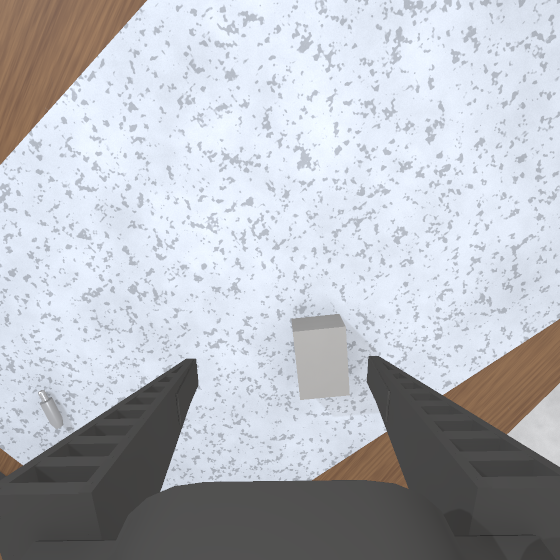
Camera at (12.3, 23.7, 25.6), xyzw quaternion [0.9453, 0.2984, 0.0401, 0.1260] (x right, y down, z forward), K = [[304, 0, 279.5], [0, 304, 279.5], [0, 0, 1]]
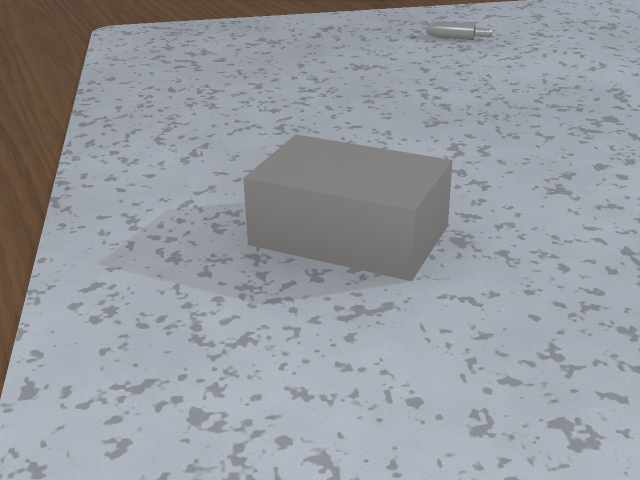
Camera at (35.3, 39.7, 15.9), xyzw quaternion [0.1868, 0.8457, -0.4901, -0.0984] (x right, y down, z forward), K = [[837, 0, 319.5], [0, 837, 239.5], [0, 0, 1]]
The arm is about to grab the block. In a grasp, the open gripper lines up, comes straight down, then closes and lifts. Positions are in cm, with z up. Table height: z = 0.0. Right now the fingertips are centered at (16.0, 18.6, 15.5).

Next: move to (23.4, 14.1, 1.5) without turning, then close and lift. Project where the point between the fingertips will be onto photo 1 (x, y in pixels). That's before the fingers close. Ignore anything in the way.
(319, 363)

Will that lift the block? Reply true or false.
true

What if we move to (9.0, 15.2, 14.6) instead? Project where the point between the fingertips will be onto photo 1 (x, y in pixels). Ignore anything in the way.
(87, 331)

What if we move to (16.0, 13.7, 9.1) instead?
(235, 370)

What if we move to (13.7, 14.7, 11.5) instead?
(201, 360)

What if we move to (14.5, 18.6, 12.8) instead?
(255, 321)

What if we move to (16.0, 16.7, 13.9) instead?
(256, 382)

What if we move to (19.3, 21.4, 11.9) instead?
(368, 323)

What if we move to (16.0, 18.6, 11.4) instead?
(281, 326)
